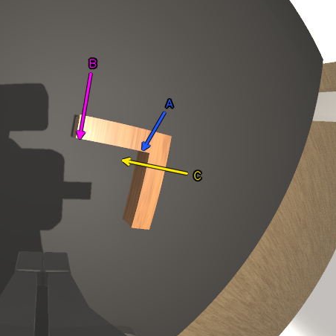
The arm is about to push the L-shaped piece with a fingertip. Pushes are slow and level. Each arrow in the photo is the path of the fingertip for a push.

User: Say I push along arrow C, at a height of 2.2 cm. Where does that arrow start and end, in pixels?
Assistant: From (186, 173) to (123, 160)

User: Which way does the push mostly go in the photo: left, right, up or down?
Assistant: left

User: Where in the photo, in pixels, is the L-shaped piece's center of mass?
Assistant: (132, 160)

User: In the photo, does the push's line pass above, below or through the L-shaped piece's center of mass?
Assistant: Through it

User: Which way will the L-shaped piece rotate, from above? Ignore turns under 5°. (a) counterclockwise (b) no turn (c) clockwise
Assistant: b
